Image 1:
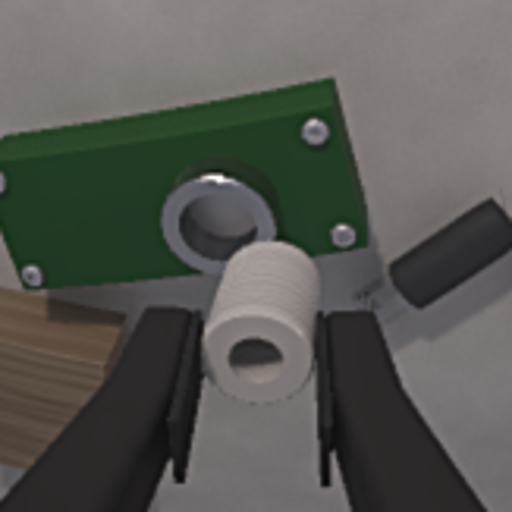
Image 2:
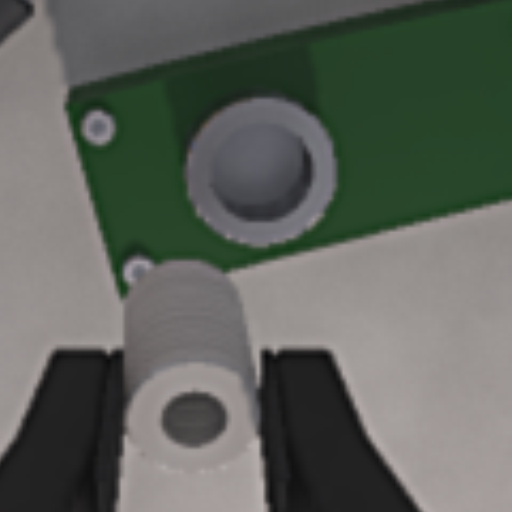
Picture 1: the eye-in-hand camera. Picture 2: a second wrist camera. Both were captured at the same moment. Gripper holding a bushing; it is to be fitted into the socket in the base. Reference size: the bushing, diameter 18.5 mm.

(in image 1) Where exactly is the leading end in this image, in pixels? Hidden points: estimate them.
(271, 283)
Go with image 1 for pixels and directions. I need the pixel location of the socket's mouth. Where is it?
(217, 228)
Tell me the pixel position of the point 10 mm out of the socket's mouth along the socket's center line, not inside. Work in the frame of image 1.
(211, 249)
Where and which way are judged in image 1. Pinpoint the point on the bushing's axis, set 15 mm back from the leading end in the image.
(264, 319)
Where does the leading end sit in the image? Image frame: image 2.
(182, 313)
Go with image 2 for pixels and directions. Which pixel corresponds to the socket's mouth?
(262, 173)
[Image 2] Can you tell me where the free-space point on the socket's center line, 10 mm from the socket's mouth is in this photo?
(269, 186)
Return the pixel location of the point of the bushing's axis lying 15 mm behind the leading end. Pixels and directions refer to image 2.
(188, 363)
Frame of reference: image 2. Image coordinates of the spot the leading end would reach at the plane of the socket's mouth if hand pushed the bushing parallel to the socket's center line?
(170, 236)
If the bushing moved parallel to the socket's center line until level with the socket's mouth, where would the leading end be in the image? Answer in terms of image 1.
(288, 189)
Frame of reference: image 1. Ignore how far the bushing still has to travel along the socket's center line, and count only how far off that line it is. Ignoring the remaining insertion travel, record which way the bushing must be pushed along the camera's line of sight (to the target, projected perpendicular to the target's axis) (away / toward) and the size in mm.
Away, 15.6 mm
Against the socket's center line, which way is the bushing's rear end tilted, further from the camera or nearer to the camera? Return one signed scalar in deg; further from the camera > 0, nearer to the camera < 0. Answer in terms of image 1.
-7
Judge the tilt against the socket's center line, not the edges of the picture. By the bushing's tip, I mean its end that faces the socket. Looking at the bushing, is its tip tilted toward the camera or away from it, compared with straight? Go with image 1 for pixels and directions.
away
